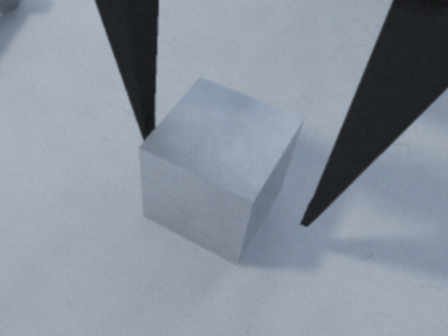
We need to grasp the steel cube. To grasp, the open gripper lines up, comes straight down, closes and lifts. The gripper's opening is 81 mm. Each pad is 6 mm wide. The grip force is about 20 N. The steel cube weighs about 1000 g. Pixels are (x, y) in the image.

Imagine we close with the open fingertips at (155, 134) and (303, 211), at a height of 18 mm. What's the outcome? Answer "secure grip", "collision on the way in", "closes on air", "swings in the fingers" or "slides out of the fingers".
secure grip
